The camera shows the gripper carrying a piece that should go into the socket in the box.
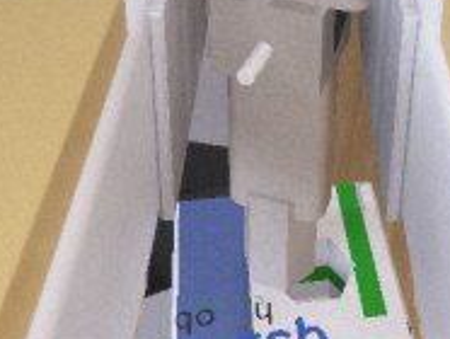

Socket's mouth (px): (312, 269)
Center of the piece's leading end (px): (279, 262)
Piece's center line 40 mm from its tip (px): (283, 30)
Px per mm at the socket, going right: 6.8
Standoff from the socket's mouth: 1 mm
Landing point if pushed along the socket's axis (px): (279, 267)
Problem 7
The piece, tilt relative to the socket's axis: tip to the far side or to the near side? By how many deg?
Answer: Near side, 2.1°
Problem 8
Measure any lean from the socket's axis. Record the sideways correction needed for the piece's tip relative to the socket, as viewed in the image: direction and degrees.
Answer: Right, 2.9°
